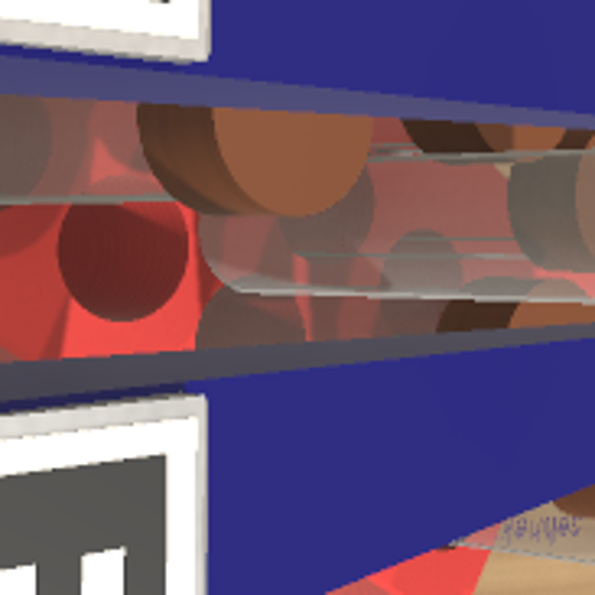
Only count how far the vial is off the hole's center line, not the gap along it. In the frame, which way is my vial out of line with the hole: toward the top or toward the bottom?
top
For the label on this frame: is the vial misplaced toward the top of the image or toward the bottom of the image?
Top
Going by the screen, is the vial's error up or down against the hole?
The error is up on the screen.
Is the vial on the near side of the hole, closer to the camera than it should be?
No
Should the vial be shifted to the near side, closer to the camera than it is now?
Yes
